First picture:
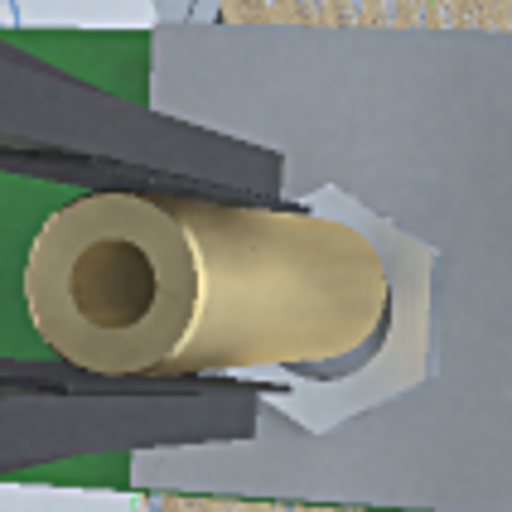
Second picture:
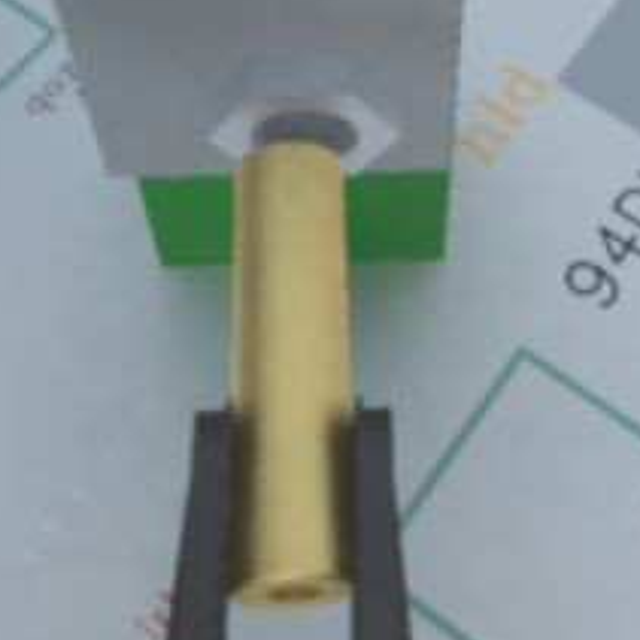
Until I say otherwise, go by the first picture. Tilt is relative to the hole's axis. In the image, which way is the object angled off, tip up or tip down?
Tip up

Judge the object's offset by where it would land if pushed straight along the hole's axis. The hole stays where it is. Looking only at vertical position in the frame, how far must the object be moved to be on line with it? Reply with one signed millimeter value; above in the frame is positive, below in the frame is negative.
-2.1 mm

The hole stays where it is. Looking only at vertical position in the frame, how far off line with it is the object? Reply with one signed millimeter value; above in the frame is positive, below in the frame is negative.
+2.1 mm
